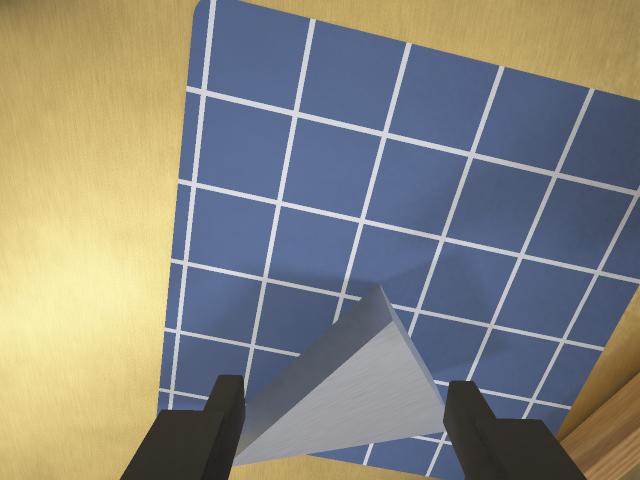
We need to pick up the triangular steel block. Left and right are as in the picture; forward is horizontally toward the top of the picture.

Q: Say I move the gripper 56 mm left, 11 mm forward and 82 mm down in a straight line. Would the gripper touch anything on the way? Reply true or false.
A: true
